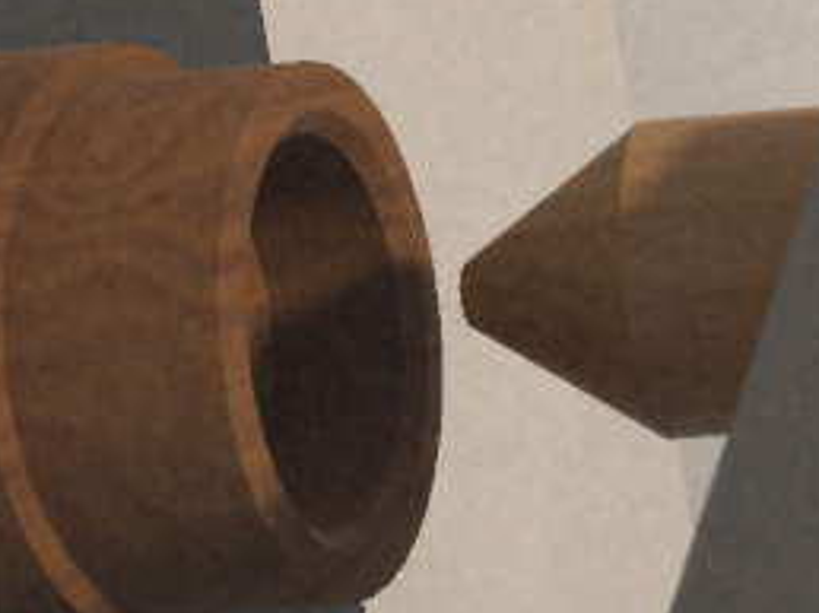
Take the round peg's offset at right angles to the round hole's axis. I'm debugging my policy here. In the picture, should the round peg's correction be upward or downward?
Downward
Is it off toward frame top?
Yes
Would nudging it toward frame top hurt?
Yes
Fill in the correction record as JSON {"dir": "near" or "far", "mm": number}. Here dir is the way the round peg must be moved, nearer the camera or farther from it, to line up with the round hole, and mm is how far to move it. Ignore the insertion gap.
{"dir": "near", "mm": 2}
